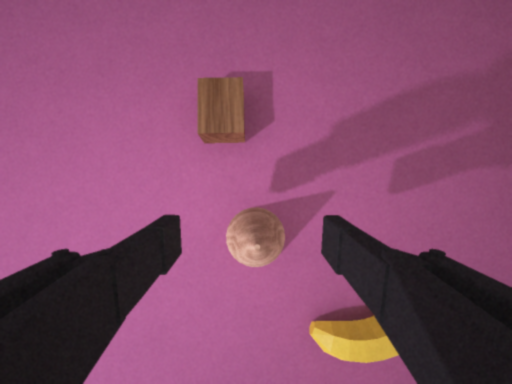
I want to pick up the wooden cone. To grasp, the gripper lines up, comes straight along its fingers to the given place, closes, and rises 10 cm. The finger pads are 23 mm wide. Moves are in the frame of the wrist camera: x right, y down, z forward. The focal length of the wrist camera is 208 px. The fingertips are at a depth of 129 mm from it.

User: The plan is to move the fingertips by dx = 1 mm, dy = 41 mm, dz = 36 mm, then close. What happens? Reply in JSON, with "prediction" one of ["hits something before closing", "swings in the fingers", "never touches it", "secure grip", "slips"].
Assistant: {"prediction": "never touches it"}

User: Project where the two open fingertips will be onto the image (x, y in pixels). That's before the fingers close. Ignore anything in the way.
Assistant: [198, 277] and [308, 276]

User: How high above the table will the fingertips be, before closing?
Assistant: 28 mm

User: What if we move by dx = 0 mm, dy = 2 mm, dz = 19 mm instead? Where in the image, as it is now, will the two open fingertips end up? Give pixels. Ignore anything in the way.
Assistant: [190, 232] and [313, 232]

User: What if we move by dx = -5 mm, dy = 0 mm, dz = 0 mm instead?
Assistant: [173, 234] and [314, 235]

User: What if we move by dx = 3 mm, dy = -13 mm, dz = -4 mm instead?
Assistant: [184, 214] and [328, 214]

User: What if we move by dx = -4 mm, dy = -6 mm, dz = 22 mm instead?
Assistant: [186, 219] and [307, 219]

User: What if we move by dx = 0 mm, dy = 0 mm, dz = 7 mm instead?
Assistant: [185, 232] and [318, 232]

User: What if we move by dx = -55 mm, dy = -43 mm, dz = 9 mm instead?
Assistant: [103, 167] and [235, 168]

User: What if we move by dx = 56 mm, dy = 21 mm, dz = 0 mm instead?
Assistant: [271, 269] and [411, 269]

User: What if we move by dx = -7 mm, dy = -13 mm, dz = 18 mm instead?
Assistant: [181, 210] and [304, 211]
